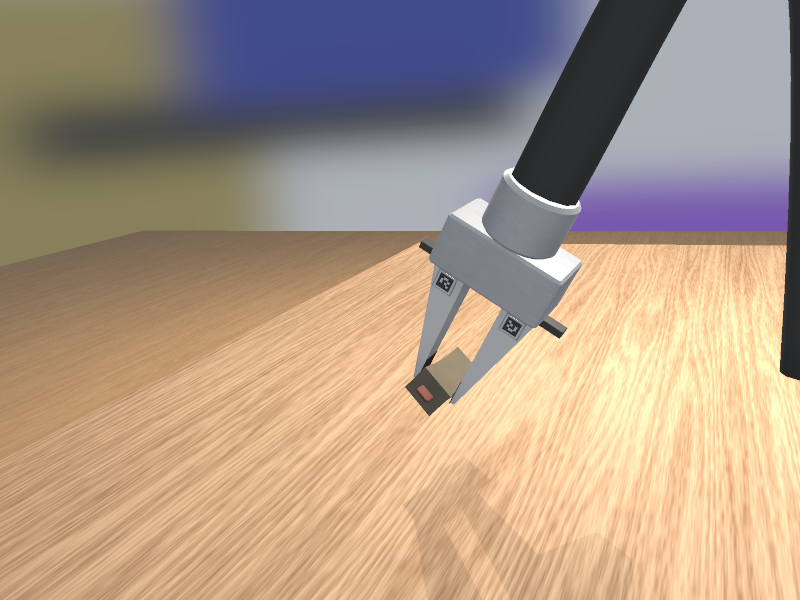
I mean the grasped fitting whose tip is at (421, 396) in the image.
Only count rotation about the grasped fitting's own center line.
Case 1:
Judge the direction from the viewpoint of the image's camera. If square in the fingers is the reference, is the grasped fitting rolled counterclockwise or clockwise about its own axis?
clockwise
